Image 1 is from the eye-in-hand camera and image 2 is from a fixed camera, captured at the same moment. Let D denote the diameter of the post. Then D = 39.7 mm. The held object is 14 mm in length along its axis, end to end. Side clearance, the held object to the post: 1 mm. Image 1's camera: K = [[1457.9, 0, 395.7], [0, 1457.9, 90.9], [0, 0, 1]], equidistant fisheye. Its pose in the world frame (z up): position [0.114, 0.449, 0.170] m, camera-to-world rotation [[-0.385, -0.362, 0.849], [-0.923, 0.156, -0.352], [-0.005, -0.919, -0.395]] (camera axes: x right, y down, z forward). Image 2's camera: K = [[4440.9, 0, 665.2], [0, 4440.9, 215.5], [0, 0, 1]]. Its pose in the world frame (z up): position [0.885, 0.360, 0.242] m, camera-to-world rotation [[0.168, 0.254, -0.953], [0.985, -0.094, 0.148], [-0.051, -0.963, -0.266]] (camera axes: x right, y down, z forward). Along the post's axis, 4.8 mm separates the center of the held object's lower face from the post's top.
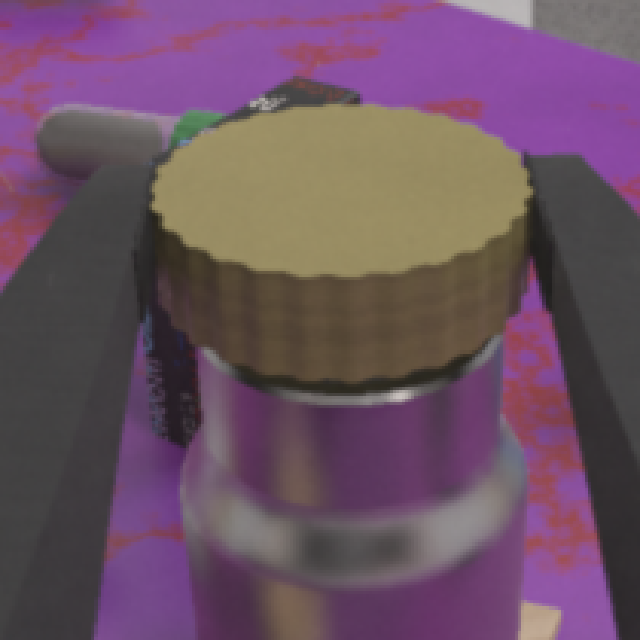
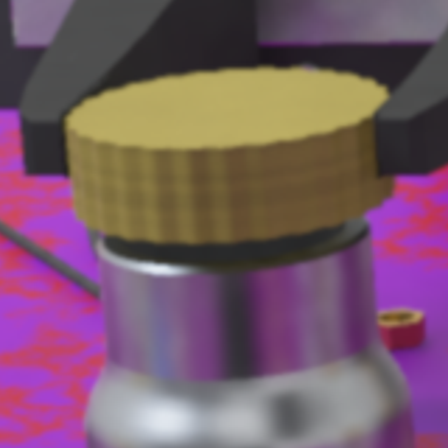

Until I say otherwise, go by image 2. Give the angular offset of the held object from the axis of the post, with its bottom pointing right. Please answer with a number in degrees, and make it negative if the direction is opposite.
0.0
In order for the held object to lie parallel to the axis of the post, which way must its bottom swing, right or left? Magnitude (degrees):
0.0°
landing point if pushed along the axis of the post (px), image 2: [238, 231]
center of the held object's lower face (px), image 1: [343, 277]
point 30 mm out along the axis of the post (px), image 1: [345, 94]
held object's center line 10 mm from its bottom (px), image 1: [341, 207]
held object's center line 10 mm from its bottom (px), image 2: [230, 131]
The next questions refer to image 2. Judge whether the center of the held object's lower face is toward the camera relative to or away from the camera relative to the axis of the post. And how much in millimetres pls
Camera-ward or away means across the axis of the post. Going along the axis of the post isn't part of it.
toward, 0.4 mm
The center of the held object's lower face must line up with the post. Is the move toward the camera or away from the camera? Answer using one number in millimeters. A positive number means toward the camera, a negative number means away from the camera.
-0.4
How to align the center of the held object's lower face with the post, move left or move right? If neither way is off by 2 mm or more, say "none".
none
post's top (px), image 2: [234, 230]
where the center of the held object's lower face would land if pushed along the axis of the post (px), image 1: [344, 309]
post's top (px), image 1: [349, 310]
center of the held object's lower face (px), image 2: [235, 198]
